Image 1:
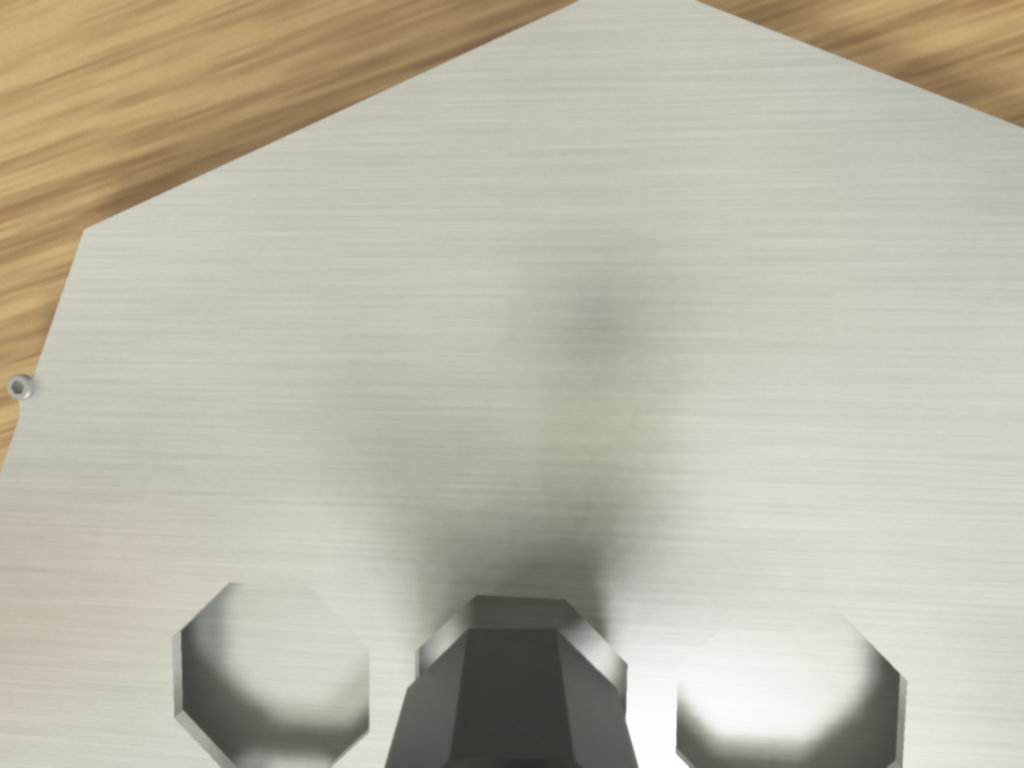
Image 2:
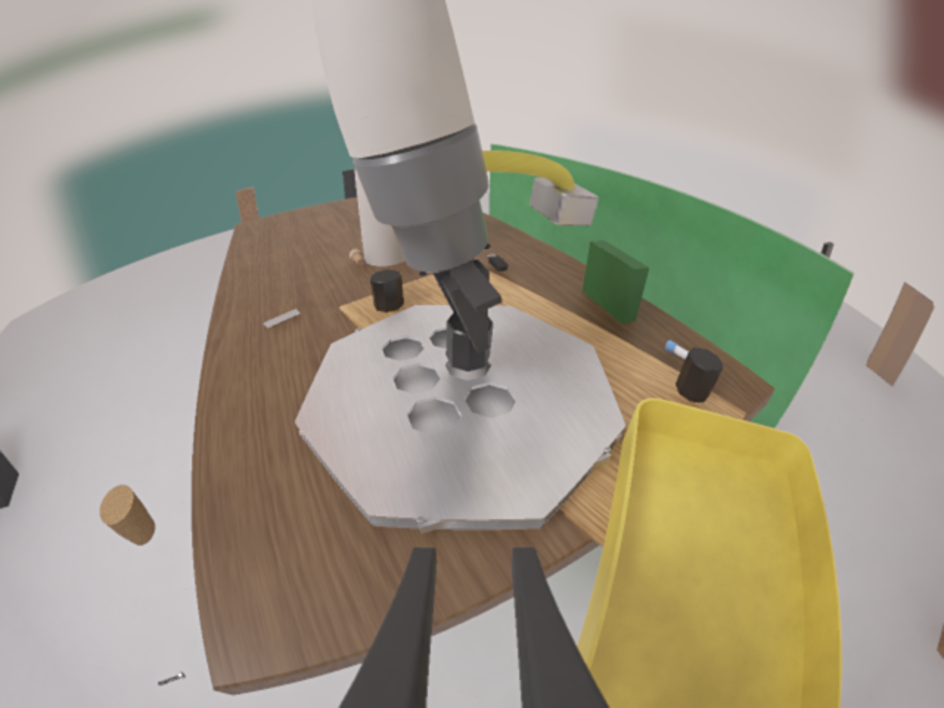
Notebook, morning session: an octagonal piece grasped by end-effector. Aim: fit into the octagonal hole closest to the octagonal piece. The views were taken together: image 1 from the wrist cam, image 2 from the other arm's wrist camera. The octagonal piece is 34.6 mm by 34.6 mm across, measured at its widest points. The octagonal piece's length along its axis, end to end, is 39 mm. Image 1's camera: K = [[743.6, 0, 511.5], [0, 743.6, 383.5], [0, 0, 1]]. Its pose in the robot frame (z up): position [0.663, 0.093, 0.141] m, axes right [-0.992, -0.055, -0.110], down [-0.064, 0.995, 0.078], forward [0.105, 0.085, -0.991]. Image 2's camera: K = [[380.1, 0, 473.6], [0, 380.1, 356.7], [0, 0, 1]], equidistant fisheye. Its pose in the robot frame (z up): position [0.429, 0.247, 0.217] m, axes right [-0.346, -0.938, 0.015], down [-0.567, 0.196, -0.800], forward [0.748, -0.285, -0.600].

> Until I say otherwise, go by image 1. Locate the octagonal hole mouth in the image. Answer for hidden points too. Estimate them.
(519, 700)
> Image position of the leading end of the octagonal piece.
(512, 725)
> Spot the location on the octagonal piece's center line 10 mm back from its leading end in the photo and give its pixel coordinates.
(512, 760)
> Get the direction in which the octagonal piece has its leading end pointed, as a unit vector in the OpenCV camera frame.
[0.00, -0.08, 1.00]
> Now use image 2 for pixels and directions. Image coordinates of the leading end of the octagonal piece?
(467, 357)
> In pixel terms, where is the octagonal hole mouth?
(468, 365)
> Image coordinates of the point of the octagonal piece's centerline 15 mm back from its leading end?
(468, 344)
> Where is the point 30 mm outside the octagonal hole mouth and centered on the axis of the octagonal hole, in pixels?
(468, 336)
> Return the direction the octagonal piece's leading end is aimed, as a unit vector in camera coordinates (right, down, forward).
[-0.06, 0.73, 0.68]
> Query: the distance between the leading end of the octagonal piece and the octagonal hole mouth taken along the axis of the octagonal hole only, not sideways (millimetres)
8.1
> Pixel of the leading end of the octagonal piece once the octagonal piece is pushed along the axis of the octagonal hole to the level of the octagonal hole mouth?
(467, 364)
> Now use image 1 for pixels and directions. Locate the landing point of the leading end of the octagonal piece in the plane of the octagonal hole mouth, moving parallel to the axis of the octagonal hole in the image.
(517, 701)
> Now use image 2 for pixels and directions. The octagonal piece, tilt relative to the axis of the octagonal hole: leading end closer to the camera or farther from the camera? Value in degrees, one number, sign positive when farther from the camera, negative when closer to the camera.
5.9
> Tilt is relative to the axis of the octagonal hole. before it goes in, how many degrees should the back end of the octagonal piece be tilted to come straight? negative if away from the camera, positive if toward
-5.9°
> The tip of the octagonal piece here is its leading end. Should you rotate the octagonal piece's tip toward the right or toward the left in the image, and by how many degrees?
Toward the right, 2.4°
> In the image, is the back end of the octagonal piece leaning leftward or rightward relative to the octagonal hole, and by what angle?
Rightward, 2.4°
